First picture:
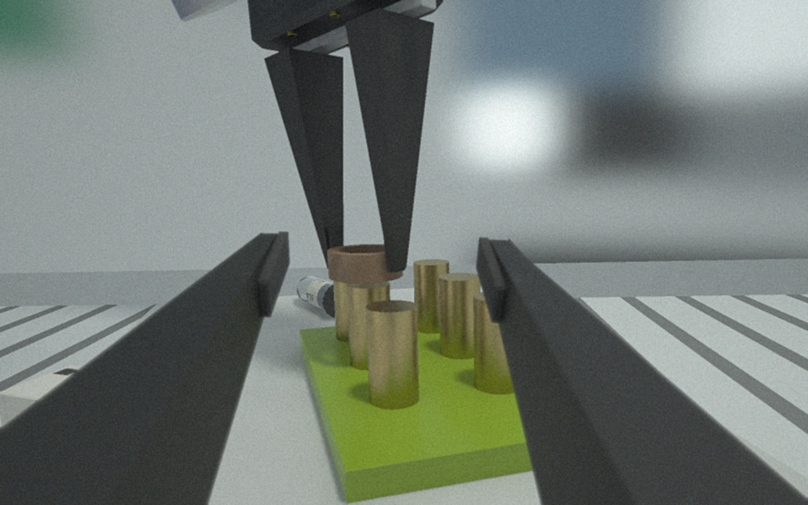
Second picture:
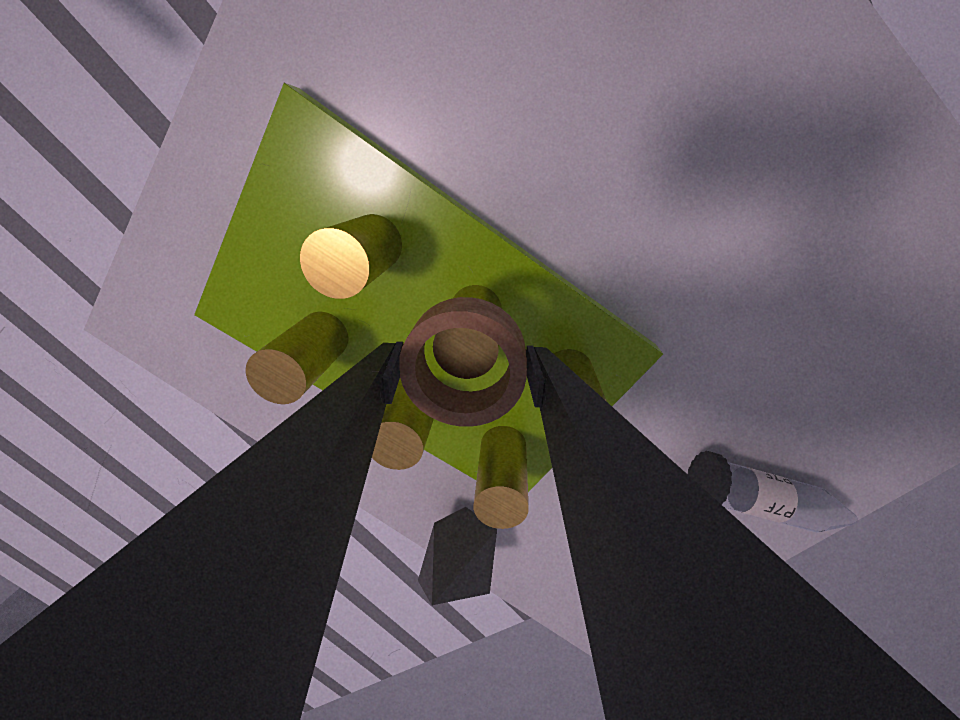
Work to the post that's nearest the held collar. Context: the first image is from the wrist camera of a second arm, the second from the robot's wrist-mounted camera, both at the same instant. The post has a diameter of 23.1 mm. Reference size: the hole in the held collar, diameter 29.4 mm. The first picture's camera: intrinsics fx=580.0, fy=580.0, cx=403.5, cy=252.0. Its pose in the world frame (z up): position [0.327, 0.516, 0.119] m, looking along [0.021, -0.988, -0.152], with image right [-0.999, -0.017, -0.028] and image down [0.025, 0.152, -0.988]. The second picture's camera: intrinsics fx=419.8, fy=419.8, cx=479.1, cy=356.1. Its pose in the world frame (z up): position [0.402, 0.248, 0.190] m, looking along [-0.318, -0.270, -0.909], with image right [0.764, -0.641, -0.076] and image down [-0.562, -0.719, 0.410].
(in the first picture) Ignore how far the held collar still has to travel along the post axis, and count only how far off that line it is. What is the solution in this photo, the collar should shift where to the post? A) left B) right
B
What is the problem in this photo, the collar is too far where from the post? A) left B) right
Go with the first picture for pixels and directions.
A
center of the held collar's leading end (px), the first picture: (366, 276)
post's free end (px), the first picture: (368, 283)
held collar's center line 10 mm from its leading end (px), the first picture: (365, 257)
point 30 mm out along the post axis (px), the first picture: (366, 227)
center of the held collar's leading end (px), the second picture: (467, 353)
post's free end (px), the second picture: (465, 349)
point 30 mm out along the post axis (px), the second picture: (454, 391)
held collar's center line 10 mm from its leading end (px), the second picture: (463, 366)
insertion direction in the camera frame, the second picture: [0.08, -0.41, 0.91]
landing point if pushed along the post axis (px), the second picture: (468, 348)
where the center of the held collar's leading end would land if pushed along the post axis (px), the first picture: (366, 283)
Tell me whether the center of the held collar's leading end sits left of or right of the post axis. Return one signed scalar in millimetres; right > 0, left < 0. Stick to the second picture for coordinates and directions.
0.9
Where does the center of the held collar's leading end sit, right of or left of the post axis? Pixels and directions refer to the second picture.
right
